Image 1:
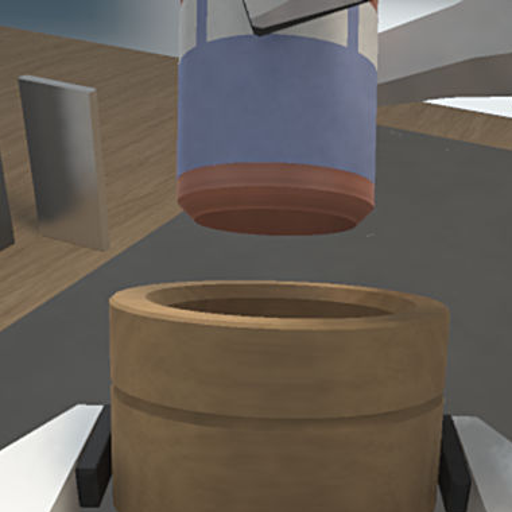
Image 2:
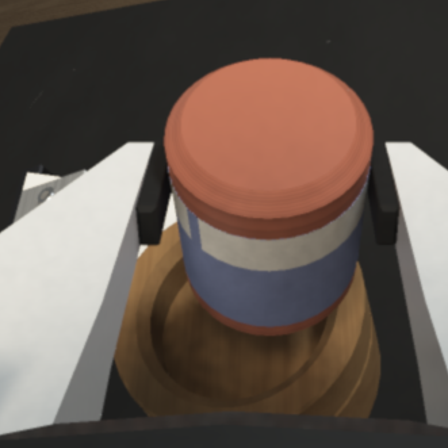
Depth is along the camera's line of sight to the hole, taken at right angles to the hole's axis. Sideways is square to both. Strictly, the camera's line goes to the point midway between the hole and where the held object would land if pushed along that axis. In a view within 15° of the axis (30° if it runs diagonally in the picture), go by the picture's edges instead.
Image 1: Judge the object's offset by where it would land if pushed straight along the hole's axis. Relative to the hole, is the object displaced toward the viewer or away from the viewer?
Away from the viewer
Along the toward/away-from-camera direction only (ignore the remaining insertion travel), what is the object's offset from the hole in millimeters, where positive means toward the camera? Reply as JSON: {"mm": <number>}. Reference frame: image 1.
{"mm": -7}
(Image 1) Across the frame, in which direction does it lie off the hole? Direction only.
left
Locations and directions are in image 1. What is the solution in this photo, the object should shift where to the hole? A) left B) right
B
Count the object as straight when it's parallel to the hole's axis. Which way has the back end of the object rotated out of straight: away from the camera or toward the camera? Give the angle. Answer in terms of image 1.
Away from the camera, 11°
